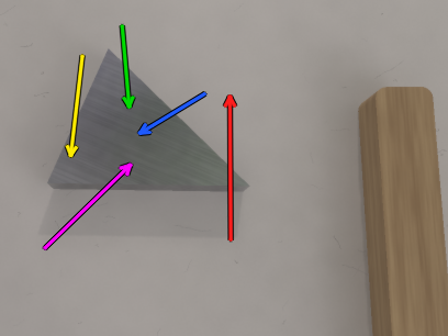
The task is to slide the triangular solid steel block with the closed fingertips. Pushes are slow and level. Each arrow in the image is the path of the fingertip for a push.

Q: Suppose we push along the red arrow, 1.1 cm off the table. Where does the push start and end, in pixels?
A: From (230, 239) to (229, 96)

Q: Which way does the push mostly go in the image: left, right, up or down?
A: up

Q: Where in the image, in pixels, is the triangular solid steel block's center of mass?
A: (135, 142)

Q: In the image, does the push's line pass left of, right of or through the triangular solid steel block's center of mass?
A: Right of it

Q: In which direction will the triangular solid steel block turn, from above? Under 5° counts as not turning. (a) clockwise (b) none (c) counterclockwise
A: c
